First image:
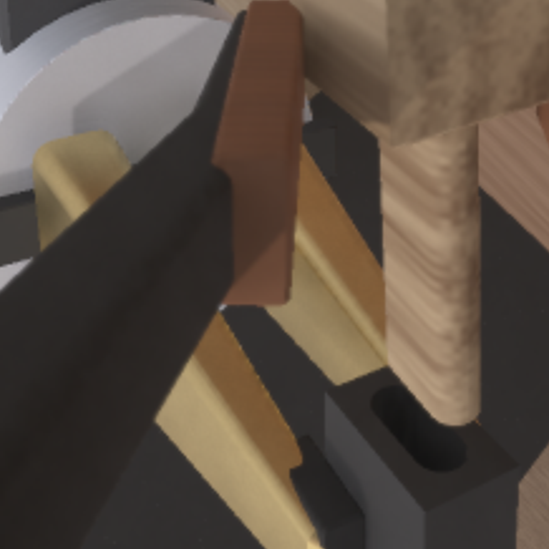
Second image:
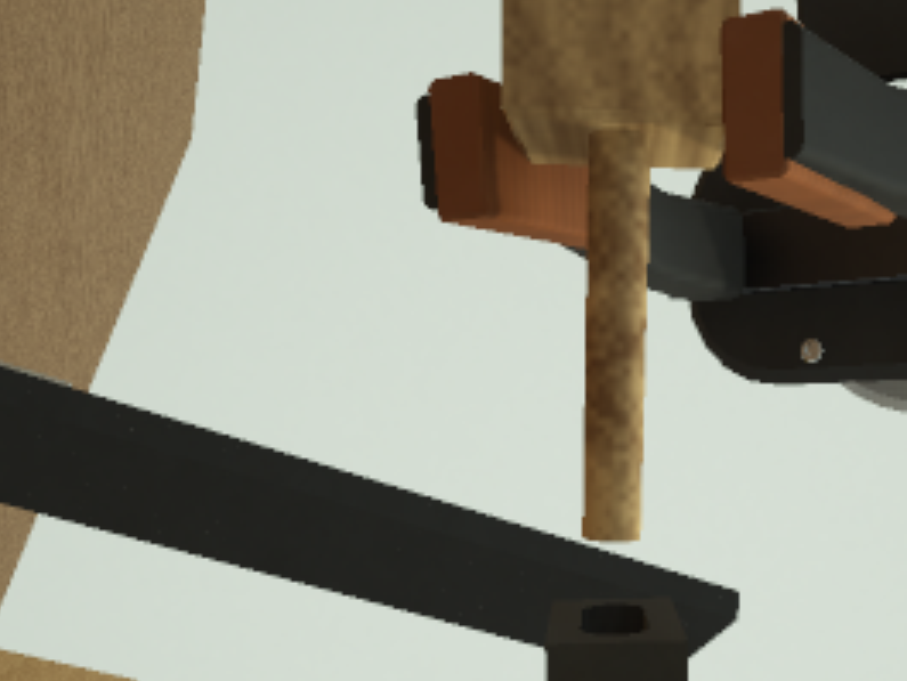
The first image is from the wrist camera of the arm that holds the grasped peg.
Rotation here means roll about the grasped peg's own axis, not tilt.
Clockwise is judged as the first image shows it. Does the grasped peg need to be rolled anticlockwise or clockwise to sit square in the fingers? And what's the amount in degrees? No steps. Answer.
28° clockwise
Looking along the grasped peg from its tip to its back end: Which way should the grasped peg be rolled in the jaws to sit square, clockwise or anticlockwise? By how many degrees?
28° anticlockwise
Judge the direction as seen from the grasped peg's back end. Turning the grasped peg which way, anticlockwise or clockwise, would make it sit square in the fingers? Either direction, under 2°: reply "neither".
Clockwise
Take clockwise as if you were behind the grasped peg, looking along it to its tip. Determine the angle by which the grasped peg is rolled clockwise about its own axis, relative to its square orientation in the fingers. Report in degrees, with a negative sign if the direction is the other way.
-28
